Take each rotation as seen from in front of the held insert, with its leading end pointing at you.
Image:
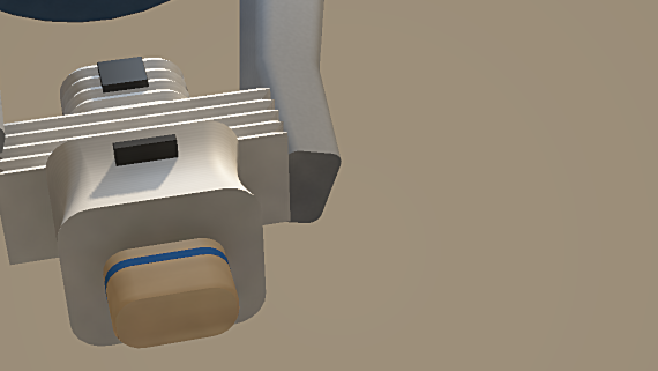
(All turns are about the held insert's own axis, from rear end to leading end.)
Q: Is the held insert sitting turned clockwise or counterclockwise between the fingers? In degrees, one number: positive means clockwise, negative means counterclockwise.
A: -16
